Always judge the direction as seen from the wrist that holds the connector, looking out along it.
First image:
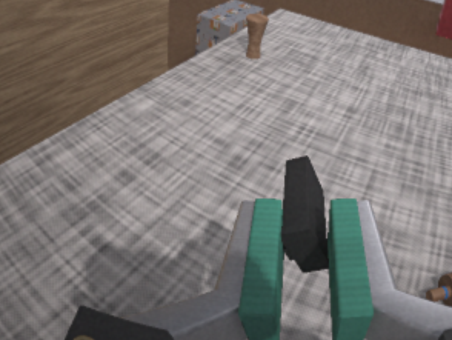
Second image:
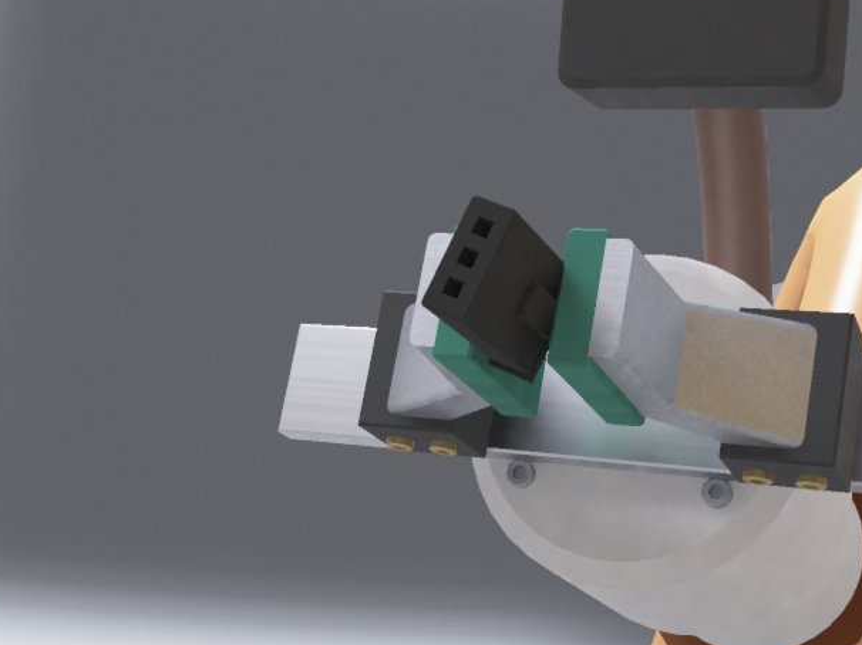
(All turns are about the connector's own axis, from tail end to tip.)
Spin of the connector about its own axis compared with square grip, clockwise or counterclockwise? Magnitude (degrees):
counterclockwise, 18°

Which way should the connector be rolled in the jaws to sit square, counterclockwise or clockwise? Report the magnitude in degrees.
clockwise, 18°
